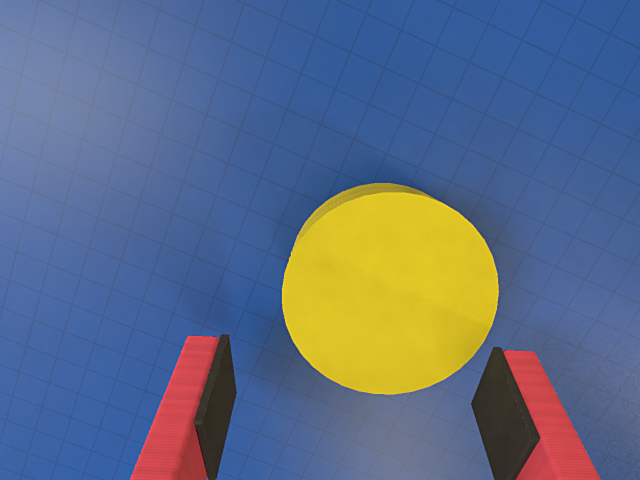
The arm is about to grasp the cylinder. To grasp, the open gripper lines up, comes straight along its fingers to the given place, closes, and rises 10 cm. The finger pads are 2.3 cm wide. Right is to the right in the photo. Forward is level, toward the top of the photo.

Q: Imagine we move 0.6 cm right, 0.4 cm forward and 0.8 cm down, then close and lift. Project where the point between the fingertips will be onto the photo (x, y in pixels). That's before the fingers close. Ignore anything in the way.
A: [375, 342]

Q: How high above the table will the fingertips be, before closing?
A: 0.9 cm

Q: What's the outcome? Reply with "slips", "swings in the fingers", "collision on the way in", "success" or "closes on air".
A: success
